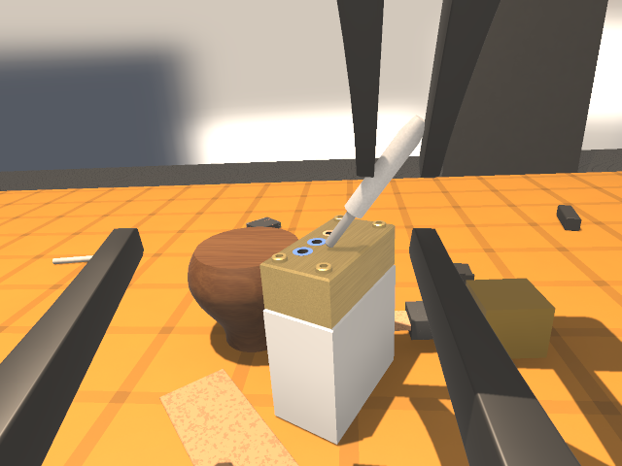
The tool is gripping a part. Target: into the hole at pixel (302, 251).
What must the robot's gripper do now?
Tilt the part's top 34° left and 11° away from the camera, pivoting on its bottom. Shift the part 10.4 mm left and 0.7 mm towards the camera. Then slide it straight in.
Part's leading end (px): [328, 245]
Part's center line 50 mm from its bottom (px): [405, 142]
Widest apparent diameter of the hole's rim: 11 px
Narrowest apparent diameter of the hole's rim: 5 px
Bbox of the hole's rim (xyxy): [297, 249, 308, 253]
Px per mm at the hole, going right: 2.5
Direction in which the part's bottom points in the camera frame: [-0.51, 0.73, 0.45]
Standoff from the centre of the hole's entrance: 1.9 mm
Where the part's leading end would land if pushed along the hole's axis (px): [328, 249]
